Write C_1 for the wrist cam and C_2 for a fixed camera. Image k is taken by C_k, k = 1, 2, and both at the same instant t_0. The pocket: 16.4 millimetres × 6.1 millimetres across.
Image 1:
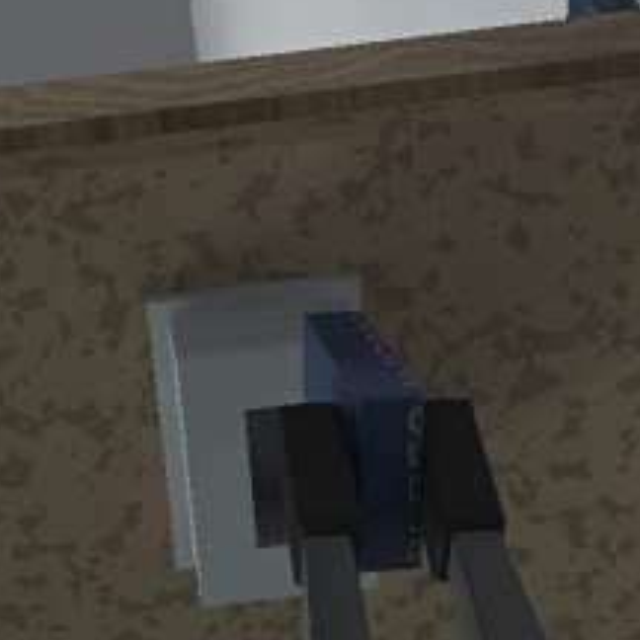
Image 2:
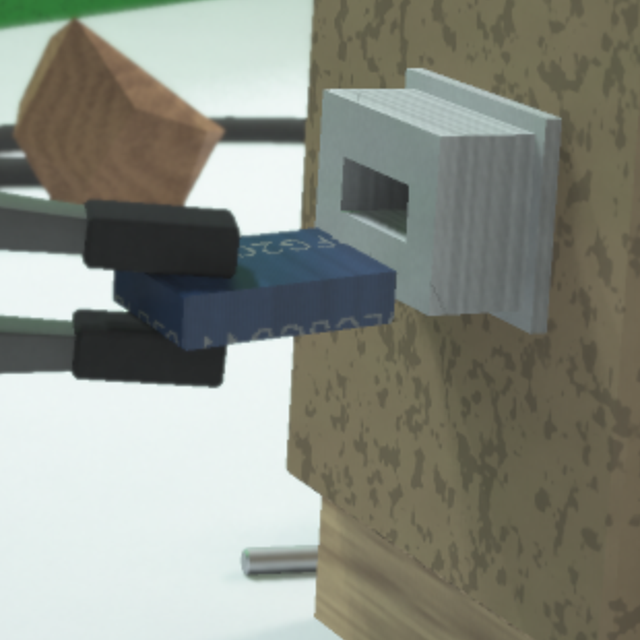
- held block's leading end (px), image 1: [331, 389]
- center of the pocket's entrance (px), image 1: [279, 477]
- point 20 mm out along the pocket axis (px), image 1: [310, 581]
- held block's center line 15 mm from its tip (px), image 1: [367, 446]
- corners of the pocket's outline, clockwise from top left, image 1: [244, 410], [303, 403], [314, 542], [257, 548]
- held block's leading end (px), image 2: [357, 274]
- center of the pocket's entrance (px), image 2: [374, 198]
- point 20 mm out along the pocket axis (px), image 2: [199, 204]
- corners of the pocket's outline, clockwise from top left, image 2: [343, 156], [409, 185], [405, 242], [340, 211]
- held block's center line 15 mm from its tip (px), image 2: [226, 289]
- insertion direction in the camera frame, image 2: [0.87, -0.01, 0.49]
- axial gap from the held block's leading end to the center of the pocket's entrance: 7.9 mm
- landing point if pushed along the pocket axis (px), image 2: [426, 271]
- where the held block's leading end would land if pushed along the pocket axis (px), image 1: [318, 355]
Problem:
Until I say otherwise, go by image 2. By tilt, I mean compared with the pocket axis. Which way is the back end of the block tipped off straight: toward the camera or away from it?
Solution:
The back end is tipped toward the camera.
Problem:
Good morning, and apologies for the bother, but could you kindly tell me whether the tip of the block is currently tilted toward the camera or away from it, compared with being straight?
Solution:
Away
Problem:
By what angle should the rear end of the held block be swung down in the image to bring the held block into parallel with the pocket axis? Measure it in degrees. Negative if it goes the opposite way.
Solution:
-3.7
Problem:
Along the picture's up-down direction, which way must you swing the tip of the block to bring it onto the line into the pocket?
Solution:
Downward
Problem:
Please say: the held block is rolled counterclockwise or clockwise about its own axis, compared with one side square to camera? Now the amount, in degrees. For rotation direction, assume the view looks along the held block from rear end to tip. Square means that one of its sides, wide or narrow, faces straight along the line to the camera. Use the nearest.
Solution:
clockwise, 20.2°
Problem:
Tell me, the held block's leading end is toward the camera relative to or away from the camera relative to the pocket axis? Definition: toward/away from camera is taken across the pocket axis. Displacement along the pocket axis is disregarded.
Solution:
toward
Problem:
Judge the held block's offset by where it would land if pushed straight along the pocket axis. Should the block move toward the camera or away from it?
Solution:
away
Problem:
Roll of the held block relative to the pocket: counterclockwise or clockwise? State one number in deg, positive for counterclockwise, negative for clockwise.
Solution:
-4.5
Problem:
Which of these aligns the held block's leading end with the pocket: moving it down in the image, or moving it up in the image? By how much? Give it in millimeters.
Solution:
up, 7.8 mm
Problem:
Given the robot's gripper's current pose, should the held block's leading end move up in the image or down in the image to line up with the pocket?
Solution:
up
